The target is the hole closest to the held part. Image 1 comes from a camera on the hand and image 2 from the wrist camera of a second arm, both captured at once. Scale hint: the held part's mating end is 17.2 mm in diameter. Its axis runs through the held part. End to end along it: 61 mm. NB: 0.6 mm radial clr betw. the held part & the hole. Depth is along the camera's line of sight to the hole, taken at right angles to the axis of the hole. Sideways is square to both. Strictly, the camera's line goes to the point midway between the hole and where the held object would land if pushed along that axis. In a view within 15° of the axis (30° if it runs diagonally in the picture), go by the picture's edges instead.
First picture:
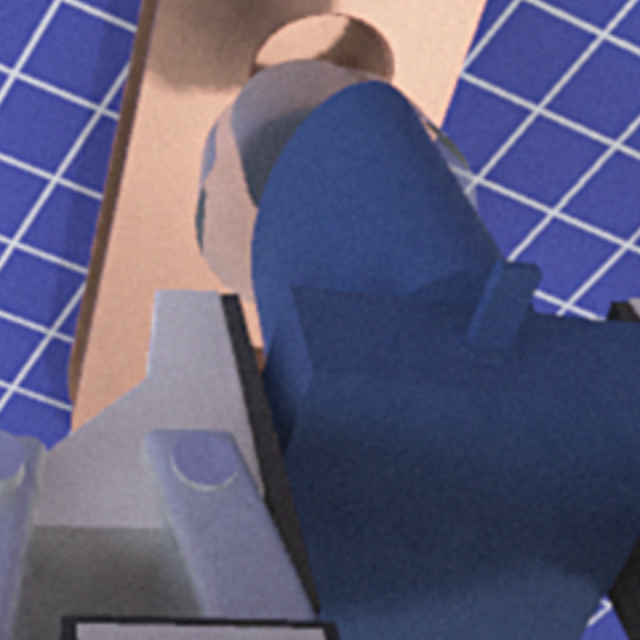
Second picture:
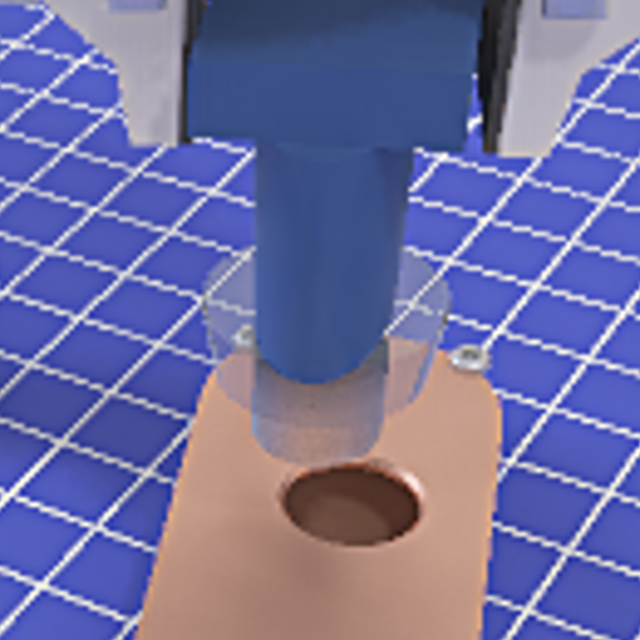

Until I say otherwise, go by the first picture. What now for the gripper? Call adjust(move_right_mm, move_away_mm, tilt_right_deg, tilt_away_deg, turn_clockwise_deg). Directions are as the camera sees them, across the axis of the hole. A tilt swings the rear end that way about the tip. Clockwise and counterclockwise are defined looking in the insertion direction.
adjust(4.7, 3.6, 1, 1, 0)
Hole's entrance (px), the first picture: (320, 75)
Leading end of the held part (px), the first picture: (297, 112)
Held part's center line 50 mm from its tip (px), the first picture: (407, 427)
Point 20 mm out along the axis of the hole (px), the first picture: (361, 165)
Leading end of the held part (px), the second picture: (315, 429)
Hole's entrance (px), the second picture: (352, 499)
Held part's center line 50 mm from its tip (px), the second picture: (339, 85)
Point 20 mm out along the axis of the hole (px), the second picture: (367, 378)
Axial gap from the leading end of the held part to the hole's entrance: 10.6 mm
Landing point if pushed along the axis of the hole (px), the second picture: (309, 491)
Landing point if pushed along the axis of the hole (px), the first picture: (279, 67)
